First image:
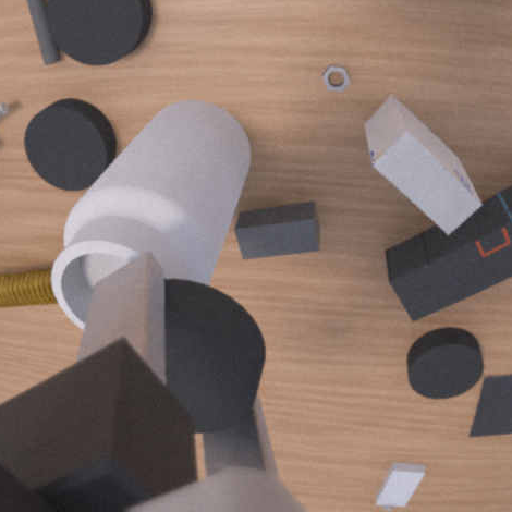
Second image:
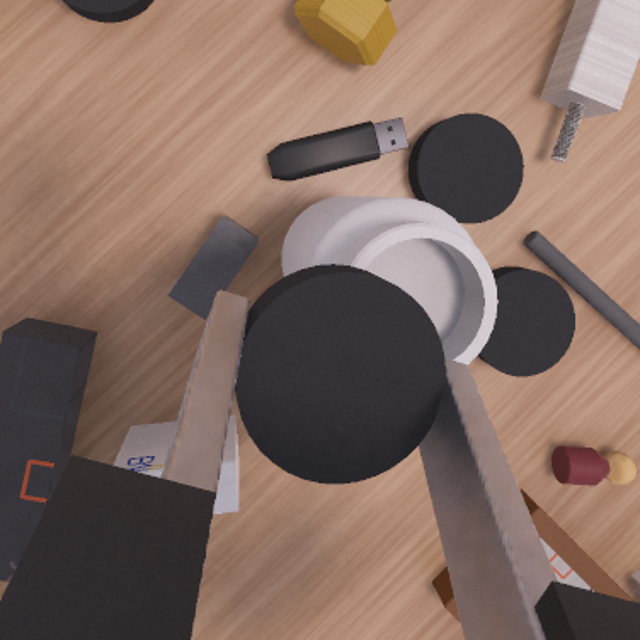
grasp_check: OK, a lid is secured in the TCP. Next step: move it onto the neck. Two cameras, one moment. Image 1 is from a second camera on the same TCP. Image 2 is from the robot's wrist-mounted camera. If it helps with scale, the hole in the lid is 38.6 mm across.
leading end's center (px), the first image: [187, 343]
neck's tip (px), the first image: [110, 298]
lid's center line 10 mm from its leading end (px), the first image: [176, 369]
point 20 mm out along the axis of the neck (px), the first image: [82, 347]
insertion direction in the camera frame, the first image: [0.28, -0.53, 0.80]
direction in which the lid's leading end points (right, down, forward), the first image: [0.32, -0.49, 0.81]
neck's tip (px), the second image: [420, 304]
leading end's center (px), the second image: [330, 360]
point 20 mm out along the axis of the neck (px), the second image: [450, 322]
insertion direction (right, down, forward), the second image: [-0.11, -0.05, 0.99]
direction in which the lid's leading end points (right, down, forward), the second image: [-0.16, -0.06, 0.98]
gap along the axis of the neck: 6.6 mm
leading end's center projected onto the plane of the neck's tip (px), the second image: [325, 352]
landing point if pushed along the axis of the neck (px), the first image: [193, 327]
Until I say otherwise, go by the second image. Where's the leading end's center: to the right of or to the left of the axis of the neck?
left
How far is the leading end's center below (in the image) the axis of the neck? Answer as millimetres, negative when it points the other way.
10.6
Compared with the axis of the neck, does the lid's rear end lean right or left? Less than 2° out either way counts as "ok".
right
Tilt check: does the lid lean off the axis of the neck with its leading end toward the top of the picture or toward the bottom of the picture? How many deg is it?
1° up
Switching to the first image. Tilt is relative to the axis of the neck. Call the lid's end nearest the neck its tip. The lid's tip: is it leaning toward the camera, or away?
away
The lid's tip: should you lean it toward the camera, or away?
toward
